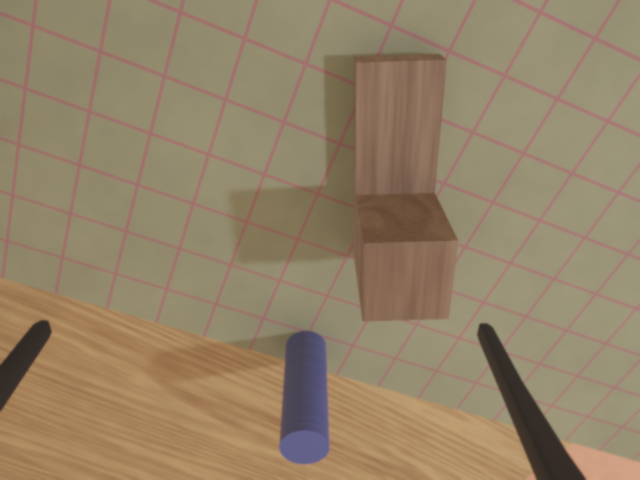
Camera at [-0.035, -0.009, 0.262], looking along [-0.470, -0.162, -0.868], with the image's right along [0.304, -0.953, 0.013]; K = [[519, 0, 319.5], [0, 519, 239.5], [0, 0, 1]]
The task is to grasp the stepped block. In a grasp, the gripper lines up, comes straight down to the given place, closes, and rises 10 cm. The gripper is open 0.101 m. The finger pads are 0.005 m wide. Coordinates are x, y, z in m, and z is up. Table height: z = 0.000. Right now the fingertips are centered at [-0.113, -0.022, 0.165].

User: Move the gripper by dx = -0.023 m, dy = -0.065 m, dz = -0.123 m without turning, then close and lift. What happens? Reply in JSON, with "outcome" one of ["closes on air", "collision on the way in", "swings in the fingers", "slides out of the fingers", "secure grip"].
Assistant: {"outcome": "secure grip"}

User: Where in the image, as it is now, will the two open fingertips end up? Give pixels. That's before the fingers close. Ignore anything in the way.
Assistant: [298, 230] and [506, 232]
